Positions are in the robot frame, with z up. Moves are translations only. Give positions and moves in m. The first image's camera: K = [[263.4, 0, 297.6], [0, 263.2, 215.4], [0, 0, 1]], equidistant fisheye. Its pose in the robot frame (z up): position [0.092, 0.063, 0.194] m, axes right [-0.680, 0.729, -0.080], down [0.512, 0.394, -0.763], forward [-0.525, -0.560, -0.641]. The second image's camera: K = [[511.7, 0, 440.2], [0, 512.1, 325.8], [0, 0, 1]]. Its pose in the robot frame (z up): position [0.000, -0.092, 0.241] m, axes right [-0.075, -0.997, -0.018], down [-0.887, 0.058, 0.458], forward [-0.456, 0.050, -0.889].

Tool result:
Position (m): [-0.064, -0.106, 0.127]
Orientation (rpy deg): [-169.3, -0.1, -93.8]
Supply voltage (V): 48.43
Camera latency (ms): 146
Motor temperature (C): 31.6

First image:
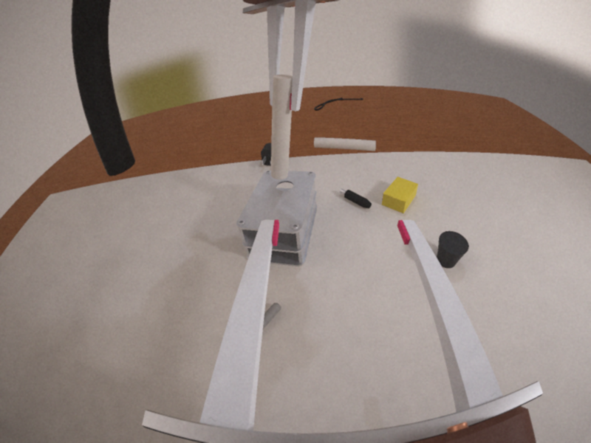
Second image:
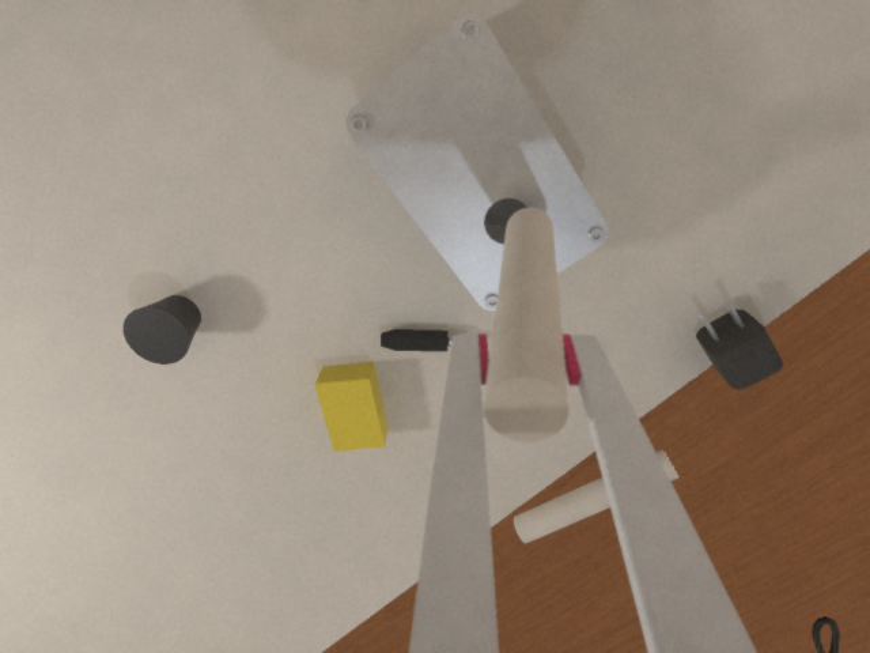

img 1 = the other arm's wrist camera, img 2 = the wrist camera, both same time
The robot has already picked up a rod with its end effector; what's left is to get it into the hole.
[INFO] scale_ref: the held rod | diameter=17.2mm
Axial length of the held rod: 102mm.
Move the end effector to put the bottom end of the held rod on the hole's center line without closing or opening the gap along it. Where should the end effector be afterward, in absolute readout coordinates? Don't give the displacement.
[-0.063, -0.099, 0.127]
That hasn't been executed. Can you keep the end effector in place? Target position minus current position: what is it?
[0.000, 0.000, 0.000]
